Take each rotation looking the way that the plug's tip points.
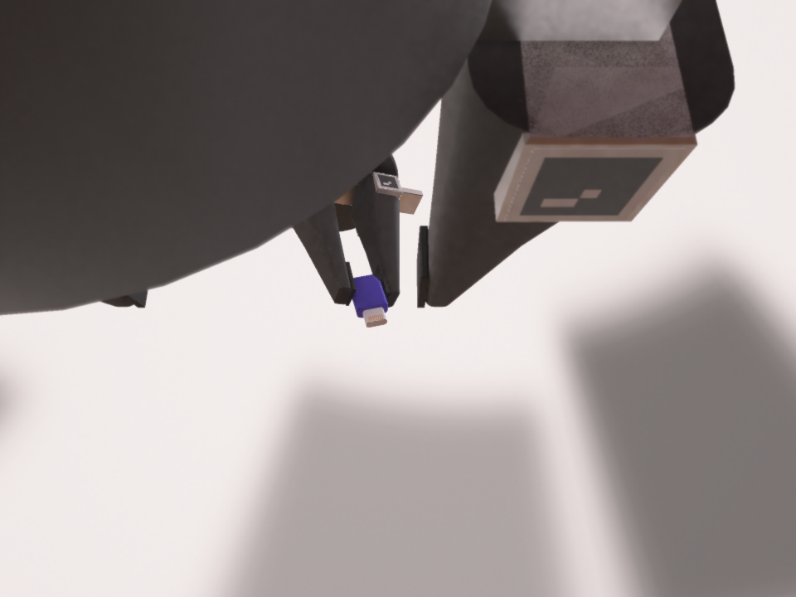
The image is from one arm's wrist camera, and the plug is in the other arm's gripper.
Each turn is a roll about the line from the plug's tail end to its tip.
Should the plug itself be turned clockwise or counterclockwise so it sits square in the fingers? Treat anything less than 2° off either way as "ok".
counterclockwise
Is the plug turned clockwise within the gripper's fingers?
yes
